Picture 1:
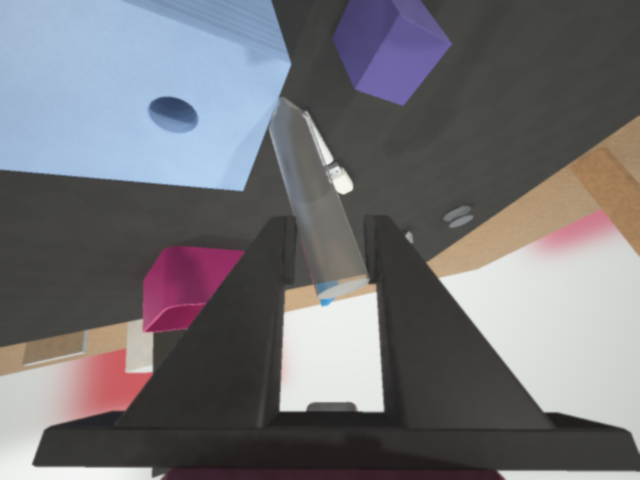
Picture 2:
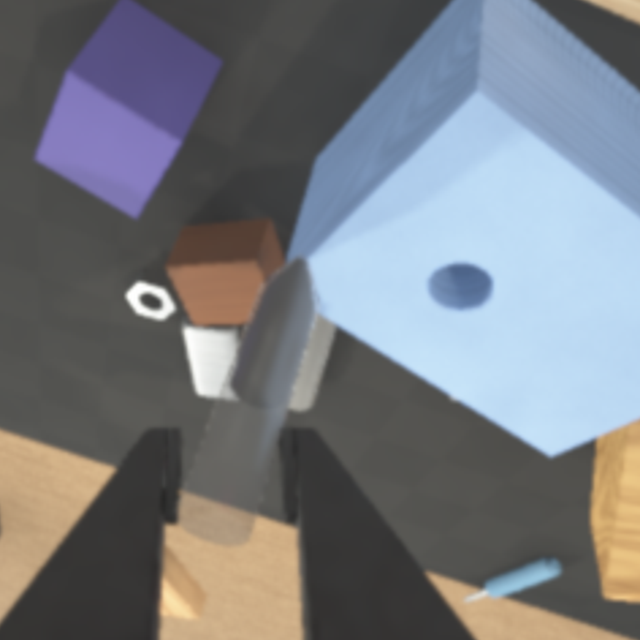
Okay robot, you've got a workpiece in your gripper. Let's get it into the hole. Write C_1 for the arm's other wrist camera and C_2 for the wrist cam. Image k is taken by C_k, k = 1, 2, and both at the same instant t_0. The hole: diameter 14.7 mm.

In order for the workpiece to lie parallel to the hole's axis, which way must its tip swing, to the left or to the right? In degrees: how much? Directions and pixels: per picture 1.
2 degrees right
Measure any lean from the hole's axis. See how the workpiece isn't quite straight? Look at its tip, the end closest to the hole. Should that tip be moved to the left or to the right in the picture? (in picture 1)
Right
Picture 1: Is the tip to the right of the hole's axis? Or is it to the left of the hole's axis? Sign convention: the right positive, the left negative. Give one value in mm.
35.8
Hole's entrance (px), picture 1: (174, 117)
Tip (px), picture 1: (281, 101)
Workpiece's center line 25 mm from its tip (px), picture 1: (299, 155)
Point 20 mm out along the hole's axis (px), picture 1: (176, 163)
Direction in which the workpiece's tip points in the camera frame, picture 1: [-0.29, -0.87, 0.39]
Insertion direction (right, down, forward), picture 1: [-0.25, -0.88, 0.39]
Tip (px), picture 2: (302, 260)
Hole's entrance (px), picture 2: (459, 288)
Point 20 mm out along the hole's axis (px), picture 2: (454, 354)
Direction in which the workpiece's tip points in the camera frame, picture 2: [0.27, -0.75, 0.60]
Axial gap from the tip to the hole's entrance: 1.2 mm
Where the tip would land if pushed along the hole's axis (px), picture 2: (303, 257)
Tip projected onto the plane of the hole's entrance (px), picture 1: (281, 99)
